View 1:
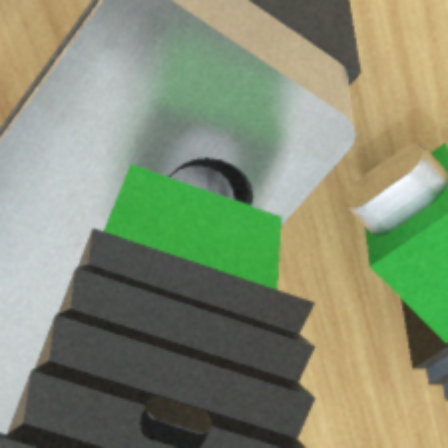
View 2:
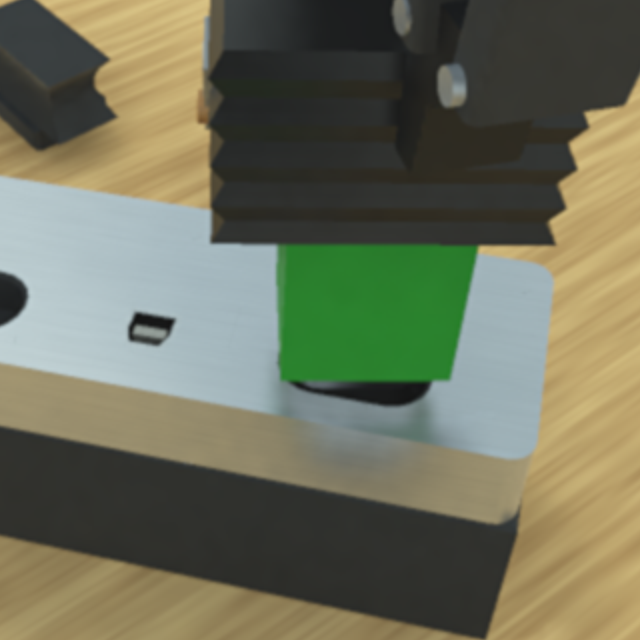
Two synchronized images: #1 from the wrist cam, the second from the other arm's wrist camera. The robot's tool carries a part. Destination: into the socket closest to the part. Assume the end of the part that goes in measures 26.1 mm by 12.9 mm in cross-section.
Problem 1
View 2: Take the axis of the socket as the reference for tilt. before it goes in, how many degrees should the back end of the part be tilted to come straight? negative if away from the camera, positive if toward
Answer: +2°

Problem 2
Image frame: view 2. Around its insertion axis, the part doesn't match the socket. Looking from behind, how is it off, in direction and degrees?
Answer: Counter-clockwise by 15°

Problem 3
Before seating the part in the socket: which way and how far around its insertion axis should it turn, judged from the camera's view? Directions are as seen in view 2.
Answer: clockwise 15°

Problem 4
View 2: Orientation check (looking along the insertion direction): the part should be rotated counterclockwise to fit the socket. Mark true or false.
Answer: False

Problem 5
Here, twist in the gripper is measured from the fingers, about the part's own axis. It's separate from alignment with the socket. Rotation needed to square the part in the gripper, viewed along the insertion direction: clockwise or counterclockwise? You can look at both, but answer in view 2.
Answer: Counterclockwise

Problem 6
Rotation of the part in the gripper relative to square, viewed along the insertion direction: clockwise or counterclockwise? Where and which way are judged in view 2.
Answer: Clockwise
